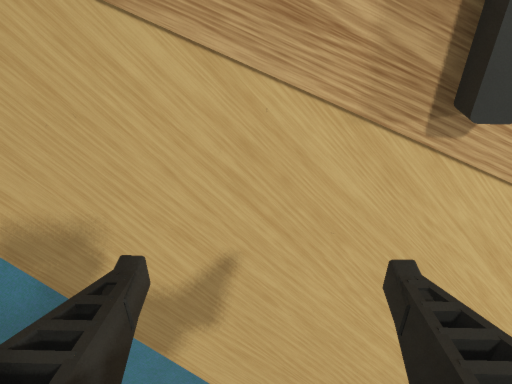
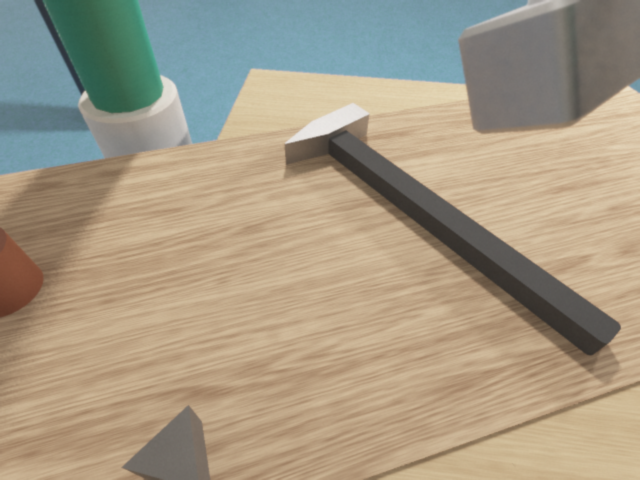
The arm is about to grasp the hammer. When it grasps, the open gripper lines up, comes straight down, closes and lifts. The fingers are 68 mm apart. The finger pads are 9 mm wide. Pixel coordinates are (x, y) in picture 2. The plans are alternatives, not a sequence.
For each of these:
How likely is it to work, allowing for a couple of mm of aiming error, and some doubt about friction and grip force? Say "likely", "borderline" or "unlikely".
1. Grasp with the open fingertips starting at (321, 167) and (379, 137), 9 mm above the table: likely
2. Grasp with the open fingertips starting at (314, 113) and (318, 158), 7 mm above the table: likely
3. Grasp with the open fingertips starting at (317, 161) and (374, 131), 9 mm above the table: borderline
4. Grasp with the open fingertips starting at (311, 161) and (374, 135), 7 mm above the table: likely
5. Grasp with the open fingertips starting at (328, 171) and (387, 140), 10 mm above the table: likely
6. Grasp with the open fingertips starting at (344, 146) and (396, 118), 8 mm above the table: unlikely
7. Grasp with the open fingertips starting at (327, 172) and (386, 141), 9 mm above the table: likely
